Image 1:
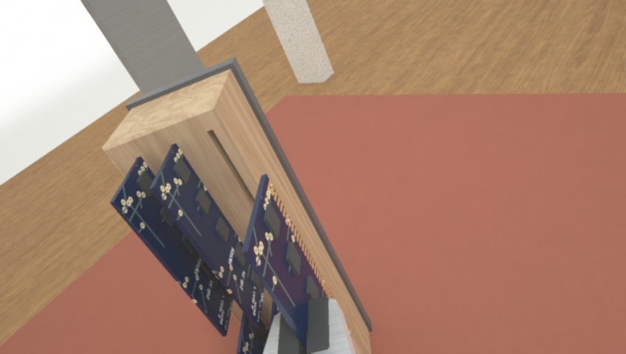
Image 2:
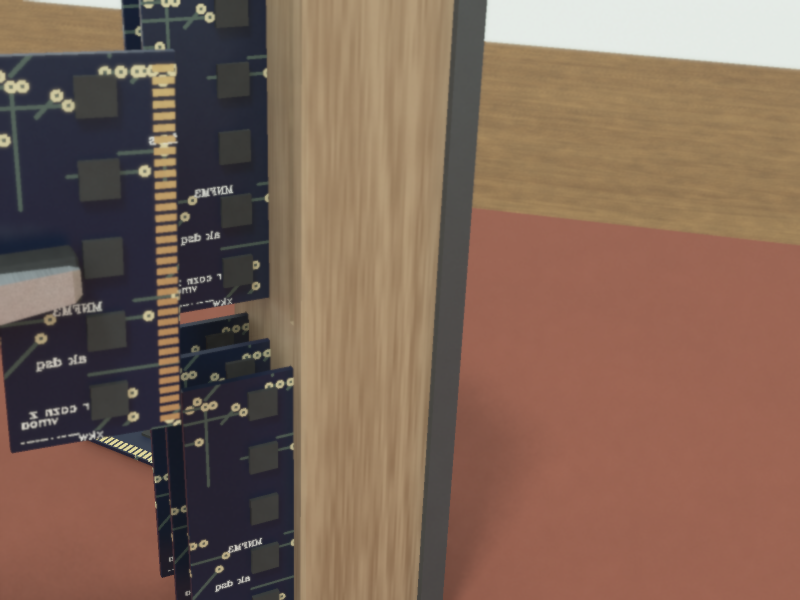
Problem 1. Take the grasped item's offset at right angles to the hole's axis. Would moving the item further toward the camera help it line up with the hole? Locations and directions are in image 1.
No
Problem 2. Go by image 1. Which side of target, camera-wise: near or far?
Near.
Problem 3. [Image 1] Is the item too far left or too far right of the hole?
right
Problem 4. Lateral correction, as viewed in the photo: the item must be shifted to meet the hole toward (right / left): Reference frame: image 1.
Left
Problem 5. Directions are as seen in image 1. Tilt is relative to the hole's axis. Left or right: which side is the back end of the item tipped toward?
Left
